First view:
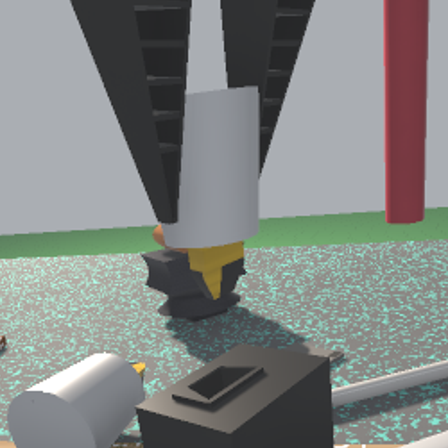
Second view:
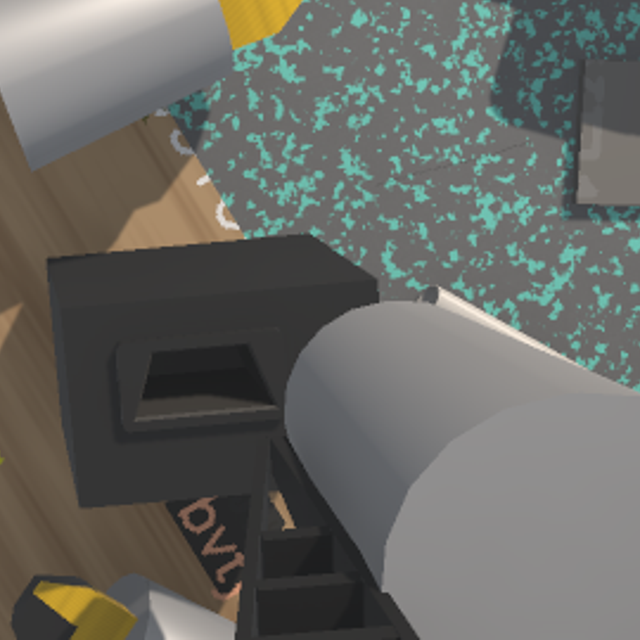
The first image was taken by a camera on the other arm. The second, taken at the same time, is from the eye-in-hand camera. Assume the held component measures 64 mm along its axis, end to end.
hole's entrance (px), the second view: (203, 381)
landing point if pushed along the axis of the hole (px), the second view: (298, 315)
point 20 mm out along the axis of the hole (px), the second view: (230, 426)
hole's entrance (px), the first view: (218, 379)
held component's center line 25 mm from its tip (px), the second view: (412, 423)

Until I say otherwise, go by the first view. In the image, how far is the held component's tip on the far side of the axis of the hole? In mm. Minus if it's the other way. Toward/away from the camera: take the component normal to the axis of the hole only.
21
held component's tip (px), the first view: (218, 294)
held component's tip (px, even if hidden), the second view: (344, 359)
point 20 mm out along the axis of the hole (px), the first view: (211, 323)
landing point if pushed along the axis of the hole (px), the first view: (226, 354)

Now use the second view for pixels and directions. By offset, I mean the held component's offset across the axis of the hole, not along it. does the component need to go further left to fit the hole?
yes

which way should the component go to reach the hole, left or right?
left
